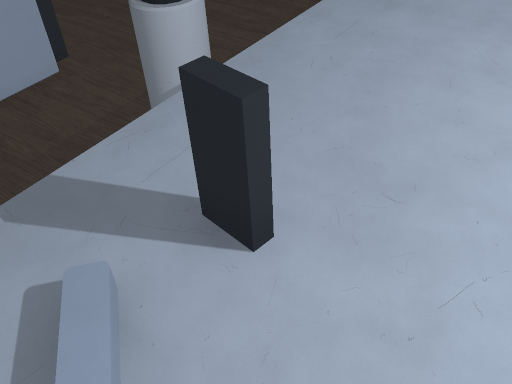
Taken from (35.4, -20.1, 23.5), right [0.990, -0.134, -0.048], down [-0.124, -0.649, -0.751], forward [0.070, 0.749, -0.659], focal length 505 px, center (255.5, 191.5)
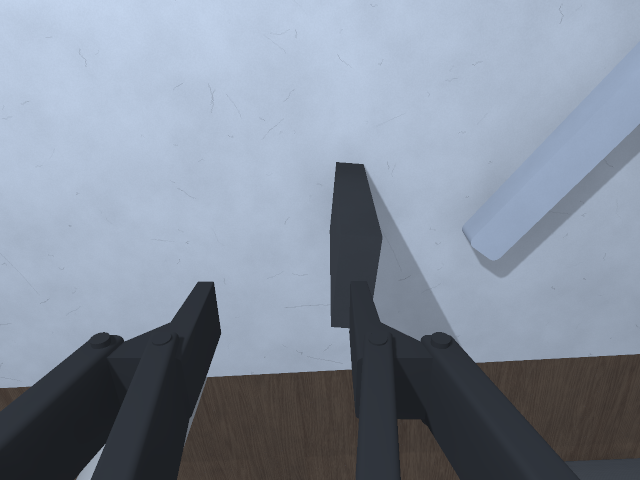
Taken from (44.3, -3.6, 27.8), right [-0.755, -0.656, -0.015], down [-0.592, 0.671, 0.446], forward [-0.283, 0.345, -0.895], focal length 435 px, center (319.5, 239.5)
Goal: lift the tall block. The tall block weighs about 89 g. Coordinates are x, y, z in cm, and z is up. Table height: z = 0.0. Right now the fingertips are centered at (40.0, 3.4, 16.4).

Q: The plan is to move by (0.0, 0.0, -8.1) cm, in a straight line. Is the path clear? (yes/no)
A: no

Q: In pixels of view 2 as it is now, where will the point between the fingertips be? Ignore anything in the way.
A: (298, 210)

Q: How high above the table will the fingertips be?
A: 8.4 cm
